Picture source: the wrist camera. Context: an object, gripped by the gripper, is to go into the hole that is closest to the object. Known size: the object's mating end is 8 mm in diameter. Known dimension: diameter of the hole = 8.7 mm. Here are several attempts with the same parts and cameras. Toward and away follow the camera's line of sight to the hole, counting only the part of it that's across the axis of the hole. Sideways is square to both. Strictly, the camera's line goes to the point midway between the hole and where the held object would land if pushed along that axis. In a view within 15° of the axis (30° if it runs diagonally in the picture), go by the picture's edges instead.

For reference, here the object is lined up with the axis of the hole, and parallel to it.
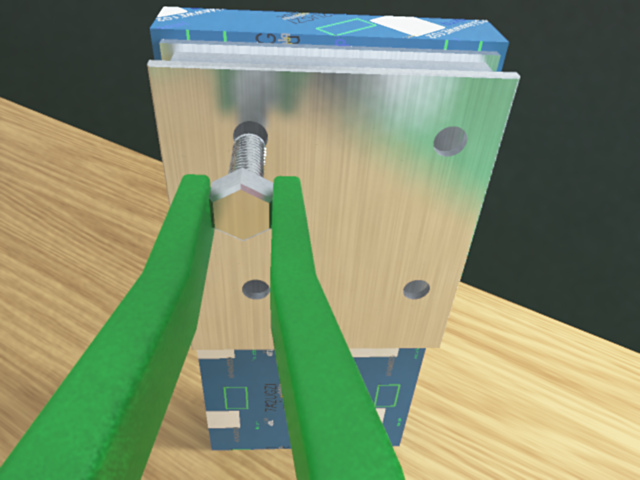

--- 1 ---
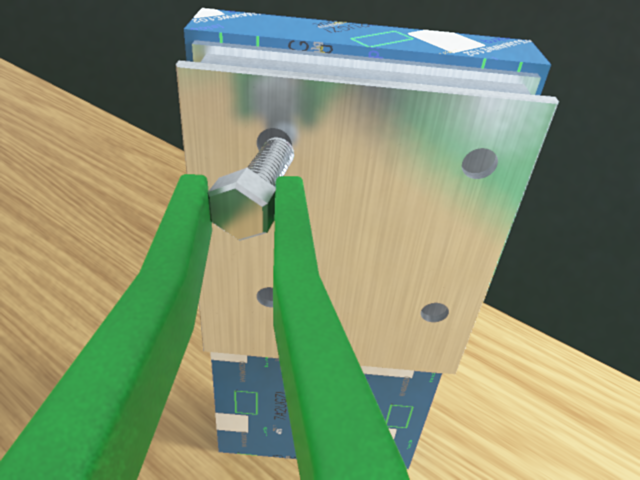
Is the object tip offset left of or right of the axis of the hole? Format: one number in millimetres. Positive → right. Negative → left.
2
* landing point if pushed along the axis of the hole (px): (280, 145)
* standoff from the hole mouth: 3 mm

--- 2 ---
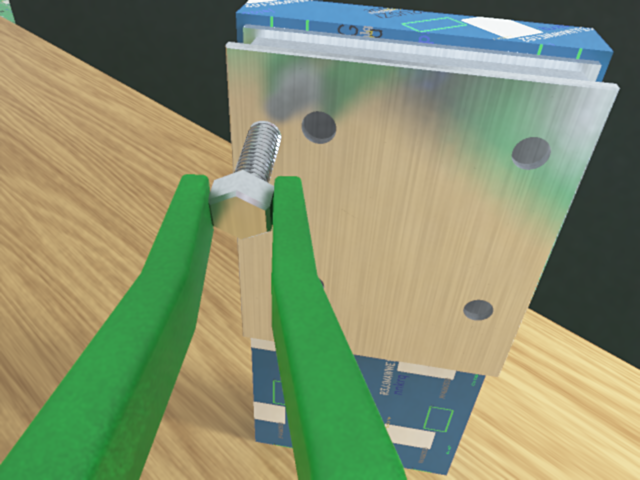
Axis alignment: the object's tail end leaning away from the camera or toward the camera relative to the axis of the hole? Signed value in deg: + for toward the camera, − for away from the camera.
-9
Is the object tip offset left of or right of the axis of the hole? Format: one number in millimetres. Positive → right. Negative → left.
-11
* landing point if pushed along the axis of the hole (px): (272, 120)
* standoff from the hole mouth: 7 mm

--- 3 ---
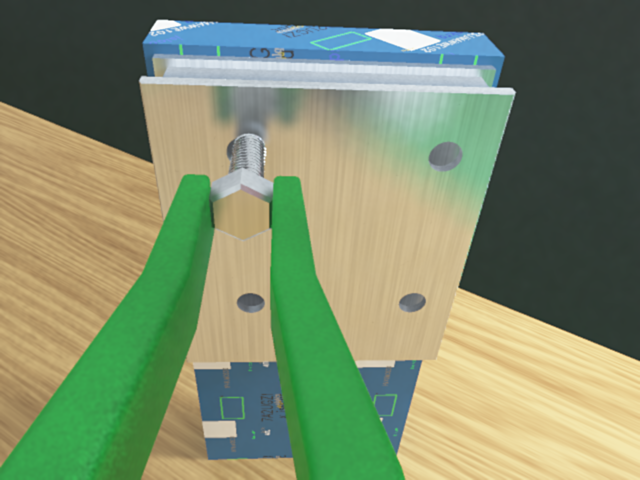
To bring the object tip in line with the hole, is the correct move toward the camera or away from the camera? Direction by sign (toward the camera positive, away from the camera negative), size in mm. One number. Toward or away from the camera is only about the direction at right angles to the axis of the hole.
-3
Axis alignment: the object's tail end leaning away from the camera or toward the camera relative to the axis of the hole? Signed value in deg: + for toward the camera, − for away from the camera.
0
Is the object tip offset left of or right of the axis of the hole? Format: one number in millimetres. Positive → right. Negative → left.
1
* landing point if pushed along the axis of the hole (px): (249, 143)
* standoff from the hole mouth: 2 mm

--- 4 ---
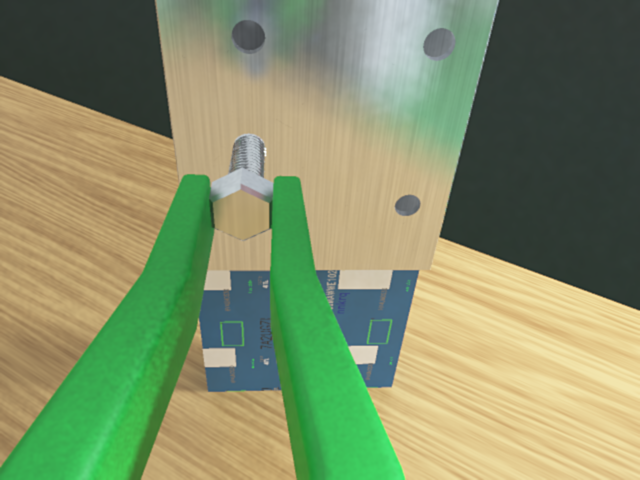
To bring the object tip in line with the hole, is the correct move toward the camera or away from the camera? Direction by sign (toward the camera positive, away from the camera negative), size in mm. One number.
18
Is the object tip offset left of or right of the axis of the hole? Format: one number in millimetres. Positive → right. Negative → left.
3
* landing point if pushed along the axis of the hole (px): (253, 101)
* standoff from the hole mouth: 26 mm
